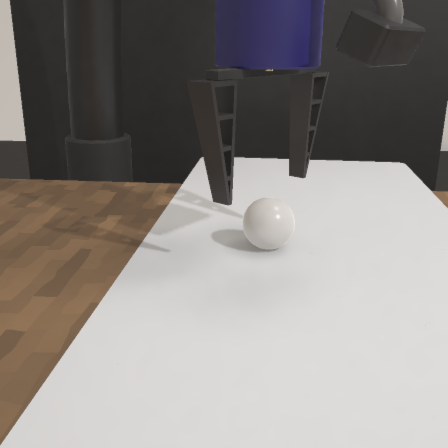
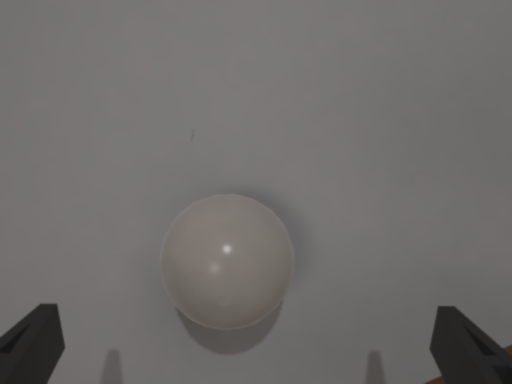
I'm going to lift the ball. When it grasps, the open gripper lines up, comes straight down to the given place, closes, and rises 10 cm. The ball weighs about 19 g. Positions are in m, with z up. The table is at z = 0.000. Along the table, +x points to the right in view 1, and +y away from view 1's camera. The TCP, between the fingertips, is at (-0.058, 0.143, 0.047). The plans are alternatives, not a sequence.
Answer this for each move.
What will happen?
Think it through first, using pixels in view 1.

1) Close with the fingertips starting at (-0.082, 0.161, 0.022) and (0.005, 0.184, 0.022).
Open fingertips: (229, 213) and (335, 206)
Their height above the table: 0.022 m
Way in: clear.
The fingers overlap it by 0.011 m from their tips.
They only catch its edge, so the first finger pushes it aside.
Answer: A finger catches its edge, and pushes it aside.

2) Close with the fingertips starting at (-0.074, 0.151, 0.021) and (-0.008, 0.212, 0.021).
Open fingertips: (239, 220) and (314, 197)
Their height above the table: 0.021 m
Way in: a finger hits the ball at (246, 212).
Answer: A finger hits the ball on the way in.
